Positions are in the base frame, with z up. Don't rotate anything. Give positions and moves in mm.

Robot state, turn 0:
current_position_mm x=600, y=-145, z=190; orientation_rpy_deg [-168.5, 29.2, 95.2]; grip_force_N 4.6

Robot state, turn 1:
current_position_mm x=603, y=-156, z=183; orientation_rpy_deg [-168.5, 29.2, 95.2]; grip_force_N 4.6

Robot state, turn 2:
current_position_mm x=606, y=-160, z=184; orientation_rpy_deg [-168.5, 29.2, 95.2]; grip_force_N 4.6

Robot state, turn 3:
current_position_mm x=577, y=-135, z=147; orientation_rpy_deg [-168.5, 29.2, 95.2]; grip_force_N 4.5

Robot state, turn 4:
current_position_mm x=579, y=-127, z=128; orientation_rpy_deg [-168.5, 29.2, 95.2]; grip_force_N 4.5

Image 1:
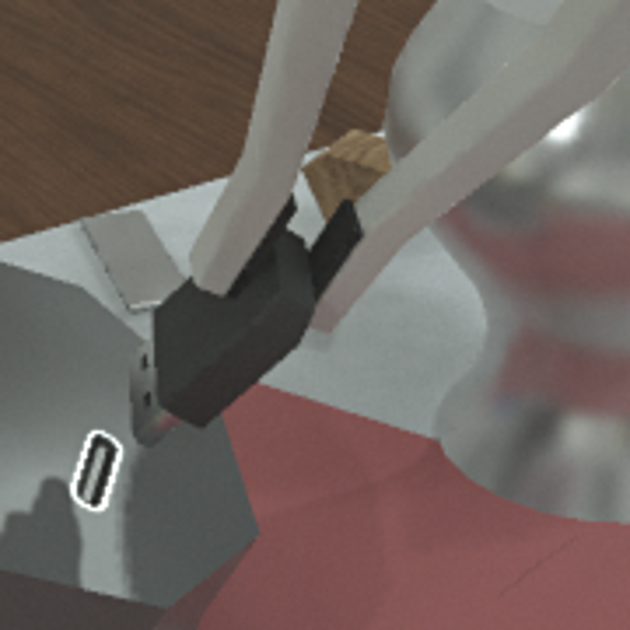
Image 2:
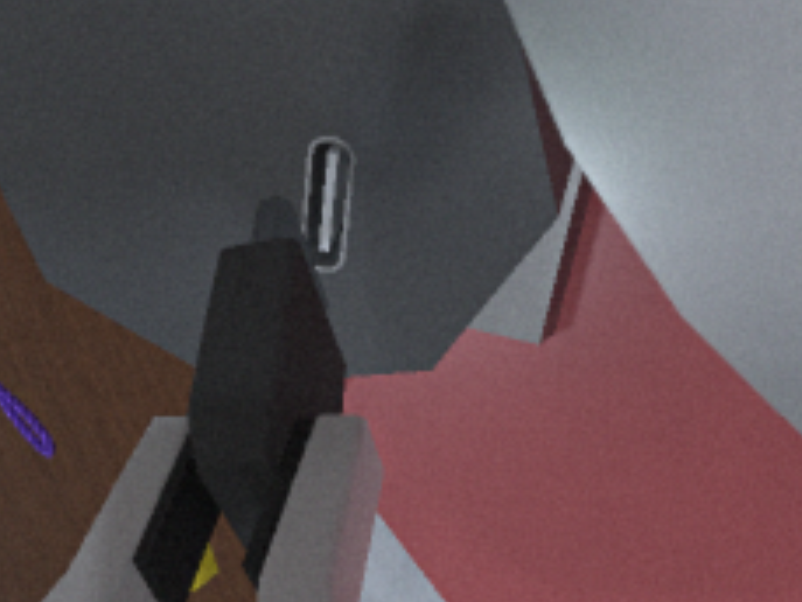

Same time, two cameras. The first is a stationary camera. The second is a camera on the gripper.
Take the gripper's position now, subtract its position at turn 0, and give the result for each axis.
x=-21, y=18, z=-62

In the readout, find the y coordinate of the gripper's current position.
-127 mm
